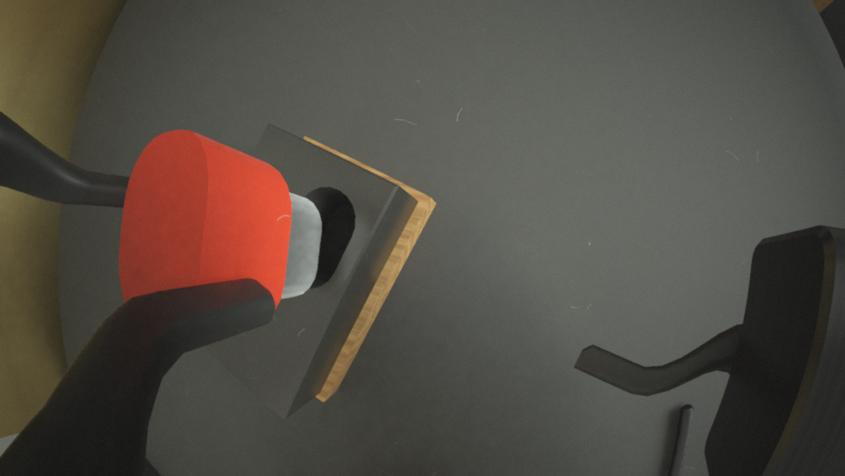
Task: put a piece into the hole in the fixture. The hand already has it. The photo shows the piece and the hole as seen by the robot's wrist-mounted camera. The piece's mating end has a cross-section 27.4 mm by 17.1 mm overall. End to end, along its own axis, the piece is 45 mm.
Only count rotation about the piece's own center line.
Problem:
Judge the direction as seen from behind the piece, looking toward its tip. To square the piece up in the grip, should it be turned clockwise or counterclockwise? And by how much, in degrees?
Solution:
clockwise, 22°
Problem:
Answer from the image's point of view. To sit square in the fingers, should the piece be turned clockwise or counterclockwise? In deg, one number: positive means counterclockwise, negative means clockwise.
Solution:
-22
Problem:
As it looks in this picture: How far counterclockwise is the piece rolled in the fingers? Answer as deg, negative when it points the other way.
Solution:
22
